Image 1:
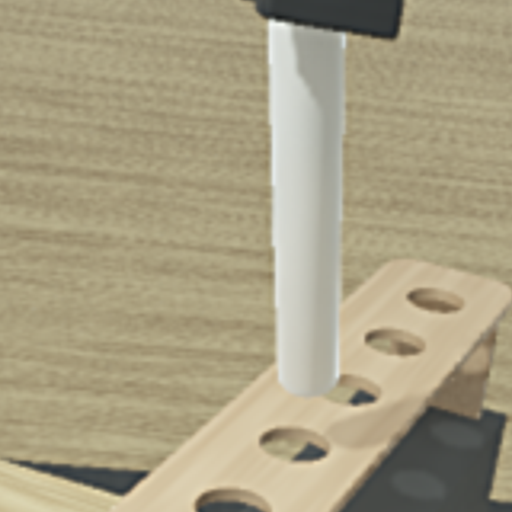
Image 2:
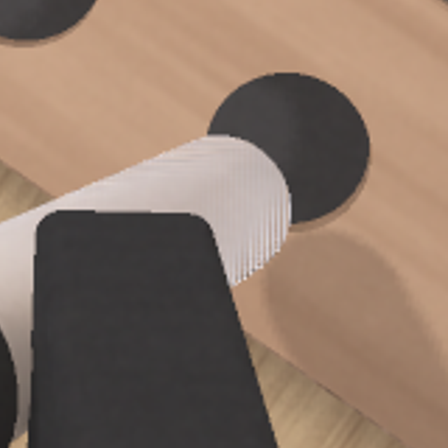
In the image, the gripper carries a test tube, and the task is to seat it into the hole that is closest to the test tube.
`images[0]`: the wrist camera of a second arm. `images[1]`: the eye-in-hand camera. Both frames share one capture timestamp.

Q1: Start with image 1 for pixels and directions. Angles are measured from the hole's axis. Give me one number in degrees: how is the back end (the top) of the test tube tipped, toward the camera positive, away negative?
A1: +14°
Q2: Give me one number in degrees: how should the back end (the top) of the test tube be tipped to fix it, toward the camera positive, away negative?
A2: -14°
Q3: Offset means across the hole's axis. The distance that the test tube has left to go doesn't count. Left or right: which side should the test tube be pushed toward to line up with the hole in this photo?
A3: left
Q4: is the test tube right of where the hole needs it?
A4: yes
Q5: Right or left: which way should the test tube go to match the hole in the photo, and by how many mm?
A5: Left, 1.2 mm
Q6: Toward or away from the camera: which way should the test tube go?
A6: Away from the camera
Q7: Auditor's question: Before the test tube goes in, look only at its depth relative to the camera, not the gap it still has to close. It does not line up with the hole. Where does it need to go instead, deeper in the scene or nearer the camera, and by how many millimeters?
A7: Deeper in the scene, 5.1 mm
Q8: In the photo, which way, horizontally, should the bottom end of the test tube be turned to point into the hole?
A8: Left
